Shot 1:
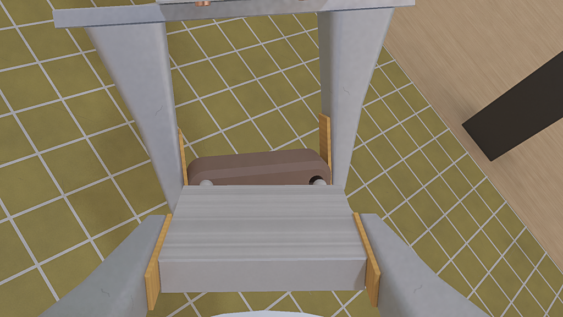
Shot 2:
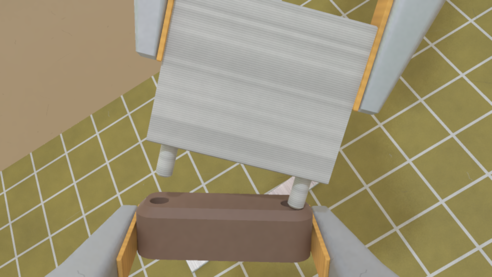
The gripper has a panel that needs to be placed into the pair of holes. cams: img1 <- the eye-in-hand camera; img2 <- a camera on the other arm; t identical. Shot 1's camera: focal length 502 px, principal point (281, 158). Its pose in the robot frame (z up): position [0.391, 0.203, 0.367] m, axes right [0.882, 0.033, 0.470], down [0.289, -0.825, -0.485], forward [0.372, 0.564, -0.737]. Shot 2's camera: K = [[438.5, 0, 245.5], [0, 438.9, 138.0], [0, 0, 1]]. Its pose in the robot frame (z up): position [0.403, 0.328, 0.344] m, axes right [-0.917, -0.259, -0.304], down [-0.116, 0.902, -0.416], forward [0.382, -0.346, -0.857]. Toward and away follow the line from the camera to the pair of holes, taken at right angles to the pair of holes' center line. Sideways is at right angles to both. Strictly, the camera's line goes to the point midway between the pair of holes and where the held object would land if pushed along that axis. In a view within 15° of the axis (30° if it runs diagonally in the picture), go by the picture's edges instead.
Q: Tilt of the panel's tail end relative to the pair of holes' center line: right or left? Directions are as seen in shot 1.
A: left
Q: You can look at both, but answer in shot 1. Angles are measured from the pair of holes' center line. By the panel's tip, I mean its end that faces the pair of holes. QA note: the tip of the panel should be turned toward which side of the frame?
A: Left
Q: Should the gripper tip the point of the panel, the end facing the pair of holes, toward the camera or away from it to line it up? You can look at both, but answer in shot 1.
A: Toward the camera
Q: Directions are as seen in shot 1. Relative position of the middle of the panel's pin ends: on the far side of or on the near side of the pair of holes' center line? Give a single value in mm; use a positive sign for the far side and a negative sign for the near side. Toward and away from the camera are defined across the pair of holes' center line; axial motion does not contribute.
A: -4
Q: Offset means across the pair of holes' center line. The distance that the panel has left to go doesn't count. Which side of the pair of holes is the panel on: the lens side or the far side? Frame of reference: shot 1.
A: the lens side
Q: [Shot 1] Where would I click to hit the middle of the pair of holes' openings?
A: (264, 188)
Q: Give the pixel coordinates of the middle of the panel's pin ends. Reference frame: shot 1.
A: (263, 185)
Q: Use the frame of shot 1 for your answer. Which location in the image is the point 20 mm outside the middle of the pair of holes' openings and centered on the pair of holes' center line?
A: (277, 212)
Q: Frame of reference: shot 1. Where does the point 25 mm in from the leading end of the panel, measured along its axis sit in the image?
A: (263, 218)
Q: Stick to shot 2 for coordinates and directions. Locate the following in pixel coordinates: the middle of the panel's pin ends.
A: (229, 190)
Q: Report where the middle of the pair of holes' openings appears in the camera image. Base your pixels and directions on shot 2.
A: (224, 201)
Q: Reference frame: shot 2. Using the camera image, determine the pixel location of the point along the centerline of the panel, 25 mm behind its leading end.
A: (250, 112)
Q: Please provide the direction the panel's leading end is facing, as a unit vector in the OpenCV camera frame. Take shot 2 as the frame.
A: [-0.25, 0.94, 0.24]
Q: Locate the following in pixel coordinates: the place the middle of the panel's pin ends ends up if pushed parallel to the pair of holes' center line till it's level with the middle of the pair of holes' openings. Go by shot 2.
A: (229, 206)
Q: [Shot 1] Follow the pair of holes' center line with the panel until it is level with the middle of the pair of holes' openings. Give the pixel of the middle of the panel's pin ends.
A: (260, 179)
